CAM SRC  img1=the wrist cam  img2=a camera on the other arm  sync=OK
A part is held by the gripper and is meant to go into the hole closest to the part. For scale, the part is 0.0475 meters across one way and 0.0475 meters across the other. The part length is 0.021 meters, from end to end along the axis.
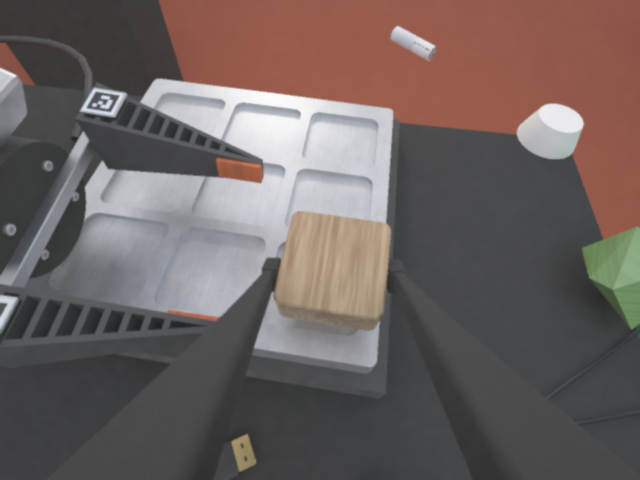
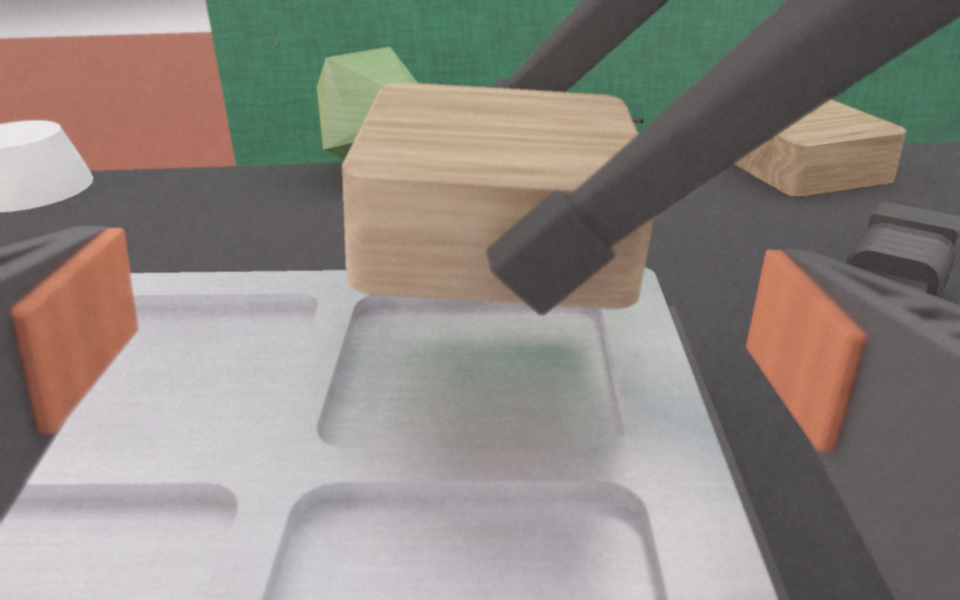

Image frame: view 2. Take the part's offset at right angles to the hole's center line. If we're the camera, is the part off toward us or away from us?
away from us

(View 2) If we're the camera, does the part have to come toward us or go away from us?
toward us

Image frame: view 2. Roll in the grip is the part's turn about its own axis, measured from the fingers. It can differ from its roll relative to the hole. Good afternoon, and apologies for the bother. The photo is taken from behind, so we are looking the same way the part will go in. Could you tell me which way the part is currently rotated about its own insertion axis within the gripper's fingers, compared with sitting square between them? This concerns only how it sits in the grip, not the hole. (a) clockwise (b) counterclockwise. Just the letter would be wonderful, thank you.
a

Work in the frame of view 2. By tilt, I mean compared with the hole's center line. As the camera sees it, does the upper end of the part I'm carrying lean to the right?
Yes

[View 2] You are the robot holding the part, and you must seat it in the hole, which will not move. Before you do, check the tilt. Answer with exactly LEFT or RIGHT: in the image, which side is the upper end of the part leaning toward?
RIGHT

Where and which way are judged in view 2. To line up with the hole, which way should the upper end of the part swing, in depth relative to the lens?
Away from the lens

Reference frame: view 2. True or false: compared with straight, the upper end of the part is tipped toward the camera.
True

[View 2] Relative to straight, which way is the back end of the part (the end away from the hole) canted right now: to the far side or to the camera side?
Camera side

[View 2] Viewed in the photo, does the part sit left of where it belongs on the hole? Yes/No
No

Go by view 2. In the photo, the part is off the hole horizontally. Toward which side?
The right side
